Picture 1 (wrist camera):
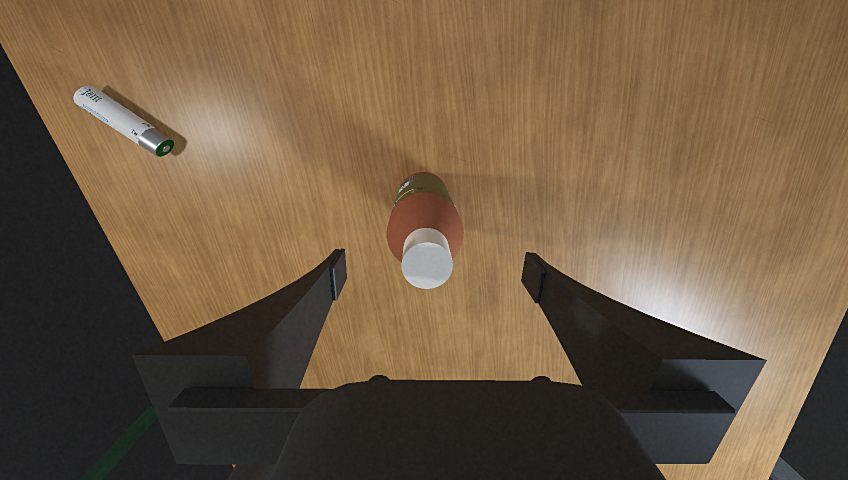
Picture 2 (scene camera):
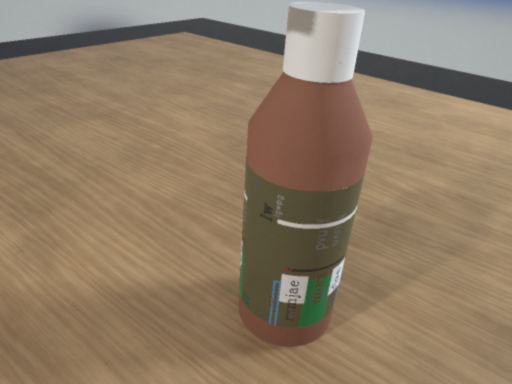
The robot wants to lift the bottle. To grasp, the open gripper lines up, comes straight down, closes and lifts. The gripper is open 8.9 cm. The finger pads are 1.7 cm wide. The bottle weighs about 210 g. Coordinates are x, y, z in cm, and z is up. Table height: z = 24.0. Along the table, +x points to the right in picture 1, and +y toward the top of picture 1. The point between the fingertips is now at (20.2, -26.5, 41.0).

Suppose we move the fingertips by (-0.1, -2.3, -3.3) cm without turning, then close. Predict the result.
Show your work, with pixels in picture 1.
Open fingertips: (359, 273) and (499, 276)
Their height above the table: 13.7 cm
Way in: clear.
The fingers overlap it by 2.2 cm from their tips.
They meet a corner or a slope.
That's too steep for friction to hold.
Answer: It slips out as the fingers close.

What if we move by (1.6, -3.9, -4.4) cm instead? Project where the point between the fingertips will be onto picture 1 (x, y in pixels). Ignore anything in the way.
(453, 287)

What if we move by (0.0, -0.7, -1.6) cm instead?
(433, 263)
